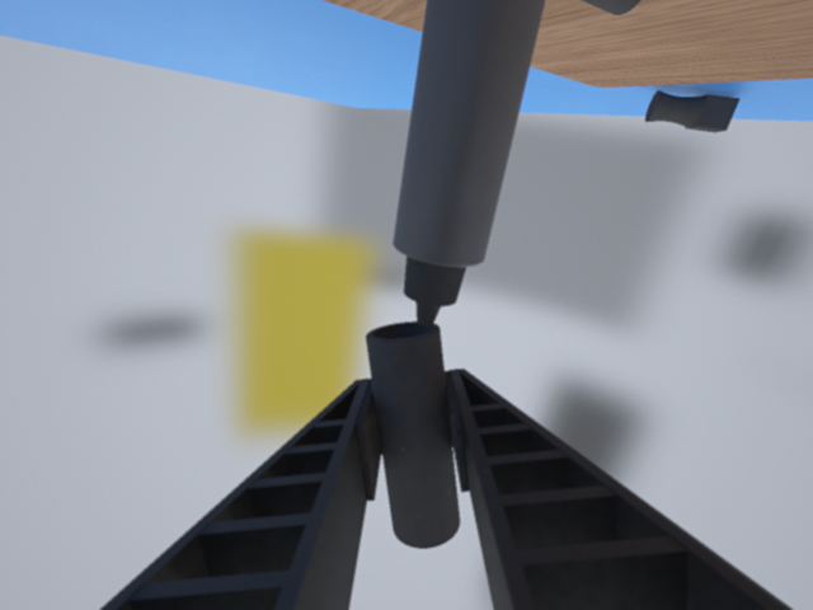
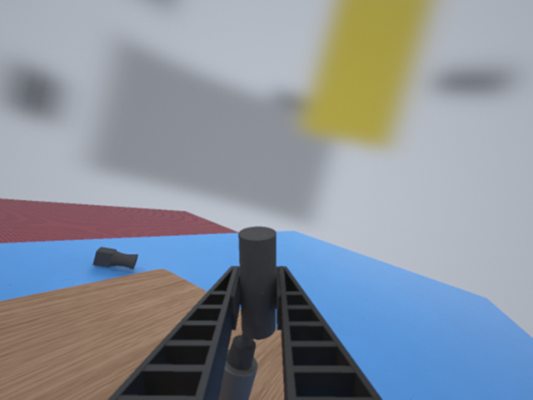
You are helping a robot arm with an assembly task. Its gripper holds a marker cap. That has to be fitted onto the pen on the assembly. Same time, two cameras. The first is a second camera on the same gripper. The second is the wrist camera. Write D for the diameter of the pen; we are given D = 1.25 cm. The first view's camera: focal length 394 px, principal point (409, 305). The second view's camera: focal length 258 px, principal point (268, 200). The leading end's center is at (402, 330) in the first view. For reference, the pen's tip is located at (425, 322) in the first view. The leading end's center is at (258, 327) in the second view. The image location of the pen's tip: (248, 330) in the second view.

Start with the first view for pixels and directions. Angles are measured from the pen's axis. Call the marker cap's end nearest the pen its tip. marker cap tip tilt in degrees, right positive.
-16.2

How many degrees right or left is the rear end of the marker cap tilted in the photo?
16.2° right.

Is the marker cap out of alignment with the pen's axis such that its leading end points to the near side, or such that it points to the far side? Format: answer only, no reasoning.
far side
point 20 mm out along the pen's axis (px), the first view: (410, 399)
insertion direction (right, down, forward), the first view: [0.15, -0.91, -0.38]
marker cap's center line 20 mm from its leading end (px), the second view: (258, 289)
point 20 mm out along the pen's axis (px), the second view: (259, 290)
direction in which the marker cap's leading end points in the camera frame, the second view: [0.00, 0.97, 0.25]
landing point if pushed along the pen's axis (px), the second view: (257, 332)
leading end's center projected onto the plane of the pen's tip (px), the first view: (404, 318)

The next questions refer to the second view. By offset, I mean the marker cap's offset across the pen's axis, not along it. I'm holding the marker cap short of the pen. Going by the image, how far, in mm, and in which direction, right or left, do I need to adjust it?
4.4 mm, left

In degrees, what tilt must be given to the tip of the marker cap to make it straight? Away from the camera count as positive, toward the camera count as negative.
-13.3°

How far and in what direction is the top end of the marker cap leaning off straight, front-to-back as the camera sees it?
13.3° toward the camera

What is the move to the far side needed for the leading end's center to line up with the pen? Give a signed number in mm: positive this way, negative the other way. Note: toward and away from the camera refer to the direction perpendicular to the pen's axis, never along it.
-0.5

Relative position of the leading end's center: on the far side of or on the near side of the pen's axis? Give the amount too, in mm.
0.5 mm to the far side
